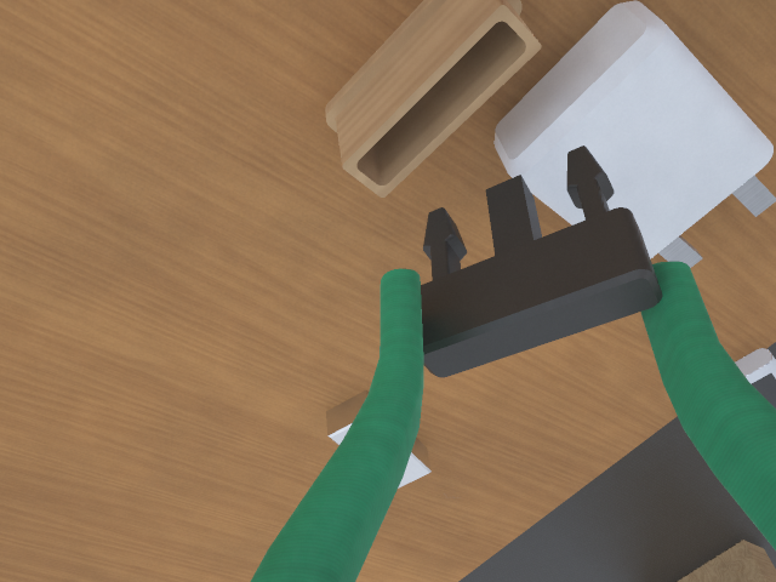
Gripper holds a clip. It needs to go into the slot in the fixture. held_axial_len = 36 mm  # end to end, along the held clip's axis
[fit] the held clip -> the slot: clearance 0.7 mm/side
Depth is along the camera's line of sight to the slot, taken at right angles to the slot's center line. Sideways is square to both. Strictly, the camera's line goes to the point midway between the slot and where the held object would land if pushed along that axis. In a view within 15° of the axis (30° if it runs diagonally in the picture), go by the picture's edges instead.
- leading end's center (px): [509, 192]
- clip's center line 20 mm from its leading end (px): [522, 262]
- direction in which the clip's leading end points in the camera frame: [0.00, -0.73, 0.68]
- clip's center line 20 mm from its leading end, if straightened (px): [537, 250]
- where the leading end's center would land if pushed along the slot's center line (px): [502, 177]
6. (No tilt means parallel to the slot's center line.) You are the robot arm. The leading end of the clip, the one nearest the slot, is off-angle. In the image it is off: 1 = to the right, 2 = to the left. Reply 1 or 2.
1
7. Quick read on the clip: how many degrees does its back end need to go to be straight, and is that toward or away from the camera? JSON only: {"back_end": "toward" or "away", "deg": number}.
{"back_end": "toward", "deg": 4}
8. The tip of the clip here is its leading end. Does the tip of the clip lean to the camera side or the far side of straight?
It leans to the camera side, by 4°.
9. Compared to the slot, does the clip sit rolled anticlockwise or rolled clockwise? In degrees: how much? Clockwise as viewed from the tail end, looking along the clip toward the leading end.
clockwise, 15°
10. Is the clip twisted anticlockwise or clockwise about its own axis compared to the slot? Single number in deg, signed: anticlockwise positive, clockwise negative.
-15
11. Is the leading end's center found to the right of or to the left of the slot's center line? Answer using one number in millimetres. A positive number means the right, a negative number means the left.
6
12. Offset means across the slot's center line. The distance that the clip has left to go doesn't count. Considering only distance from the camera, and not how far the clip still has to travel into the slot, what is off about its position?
It is too far from the camera
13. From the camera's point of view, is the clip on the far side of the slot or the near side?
The far side
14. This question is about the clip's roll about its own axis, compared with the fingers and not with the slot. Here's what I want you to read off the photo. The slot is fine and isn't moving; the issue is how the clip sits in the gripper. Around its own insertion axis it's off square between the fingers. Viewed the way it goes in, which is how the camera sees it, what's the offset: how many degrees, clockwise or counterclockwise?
28 degrees counterclockwise
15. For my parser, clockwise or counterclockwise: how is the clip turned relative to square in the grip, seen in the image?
counterclockwise
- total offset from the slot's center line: 22 mm
